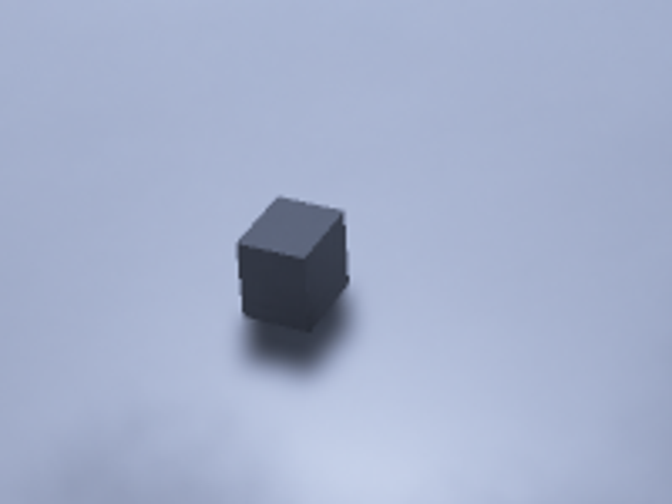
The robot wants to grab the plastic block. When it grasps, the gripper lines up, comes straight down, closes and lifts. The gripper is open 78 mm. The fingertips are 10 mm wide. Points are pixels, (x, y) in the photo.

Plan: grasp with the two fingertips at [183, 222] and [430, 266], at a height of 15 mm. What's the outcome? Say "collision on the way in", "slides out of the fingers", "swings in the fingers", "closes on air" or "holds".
holds
